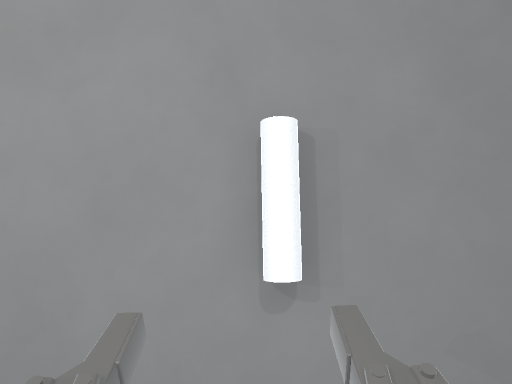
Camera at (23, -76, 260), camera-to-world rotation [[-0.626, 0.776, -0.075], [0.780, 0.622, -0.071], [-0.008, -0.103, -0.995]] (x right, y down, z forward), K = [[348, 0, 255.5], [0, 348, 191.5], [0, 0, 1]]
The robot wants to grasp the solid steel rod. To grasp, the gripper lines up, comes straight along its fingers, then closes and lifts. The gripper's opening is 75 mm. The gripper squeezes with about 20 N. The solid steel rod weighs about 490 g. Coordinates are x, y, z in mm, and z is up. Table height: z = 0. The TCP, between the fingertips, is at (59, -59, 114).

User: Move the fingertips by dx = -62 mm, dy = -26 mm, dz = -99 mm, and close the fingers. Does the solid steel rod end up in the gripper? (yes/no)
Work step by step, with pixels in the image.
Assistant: Open fingertips: (220, 192) and (326, 188)
Their height above the table: 15 mm
Way in: clear.
The fingers overlap it by 16 mm from their tips.
Width at the pads: 26 mm
Once gripped, the pads press on it head-on.
Weight: about 490 g
Center of mass: (280, 198)
The pads can hold that.
Answer: yes

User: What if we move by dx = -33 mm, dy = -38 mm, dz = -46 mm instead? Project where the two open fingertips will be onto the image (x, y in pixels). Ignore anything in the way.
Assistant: (158, 208) and (294, 204)

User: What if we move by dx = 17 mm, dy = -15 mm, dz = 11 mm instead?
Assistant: (76, 345) and (277, 339)

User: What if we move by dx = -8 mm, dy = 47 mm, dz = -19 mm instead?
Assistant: (248, 368) and (414, 362)

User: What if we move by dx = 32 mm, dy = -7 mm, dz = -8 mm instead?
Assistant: (89, 371) and (267, 365)

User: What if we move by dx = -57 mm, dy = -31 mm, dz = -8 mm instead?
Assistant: (181, 173) and (348, 167)

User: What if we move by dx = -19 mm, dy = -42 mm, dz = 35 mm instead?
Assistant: (47, 223) and (284, 215)

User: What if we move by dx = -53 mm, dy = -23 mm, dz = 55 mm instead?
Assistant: (143, 165) and (429, 155)
